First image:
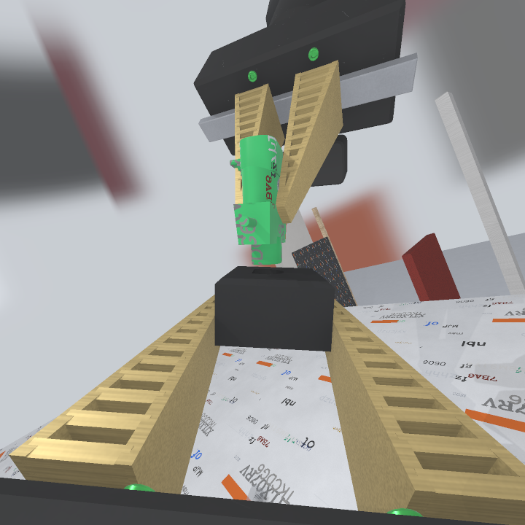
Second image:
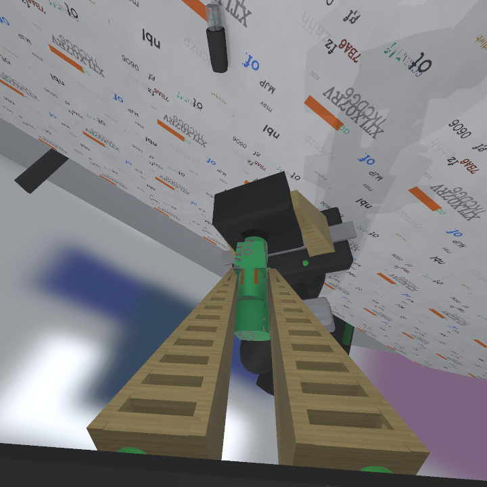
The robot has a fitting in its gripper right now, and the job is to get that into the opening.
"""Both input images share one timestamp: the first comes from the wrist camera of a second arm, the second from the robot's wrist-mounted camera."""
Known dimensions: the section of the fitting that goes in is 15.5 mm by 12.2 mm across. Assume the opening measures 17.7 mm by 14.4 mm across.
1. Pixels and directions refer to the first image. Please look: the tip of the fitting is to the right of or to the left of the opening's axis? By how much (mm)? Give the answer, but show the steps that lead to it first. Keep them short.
Tip at (265, 262), opening at (265, 271)
Gap along the axis ≈ 3.9 mm
Pushed straight in, it lands at (265, 271)
Its miss has a component of 0.2 px to the right
Scale that way ≈ 2.16 px/mm
Offset = 0.2 / 2.16 = 0.1 mm
Final answer: Right, 0.1 mm

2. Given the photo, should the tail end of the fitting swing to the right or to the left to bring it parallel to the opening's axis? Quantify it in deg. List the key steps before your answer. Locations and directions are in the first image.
Tip at (265, 262)
50 mm back along its center line: (262, 149)
If it were straight, that would be at (268, 149)
The difference has a component of 5.9 px to the left
At about 2.29 px/mm, that's 5.9 / 2.29 = 2.6 mm
Its tail end leans asin(2.6 / 50) = 3° that way, so its tip points to the right
Final answer: Right, 3°

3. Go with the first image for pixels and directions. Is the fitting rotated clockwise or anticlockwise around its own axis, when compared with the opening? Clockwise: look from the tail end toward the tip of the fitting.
Clockwise
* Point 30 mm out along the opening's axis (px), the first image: (266, 205)
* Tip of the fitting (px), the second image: (253, 243)
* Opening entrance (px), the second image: (253, 238)
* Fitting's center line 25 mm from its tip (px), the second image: (253, 283)
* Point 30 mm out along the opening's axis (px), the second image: (255, 285)
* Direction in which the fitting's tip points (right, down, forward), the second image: [0.04, -0.84, 0.54]
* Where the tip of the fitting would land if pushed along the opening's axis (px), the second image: (253, 238)

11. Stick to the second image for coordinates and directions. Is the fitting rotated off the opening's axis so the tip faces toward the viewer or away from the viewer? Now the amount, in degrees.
Toward, 1°
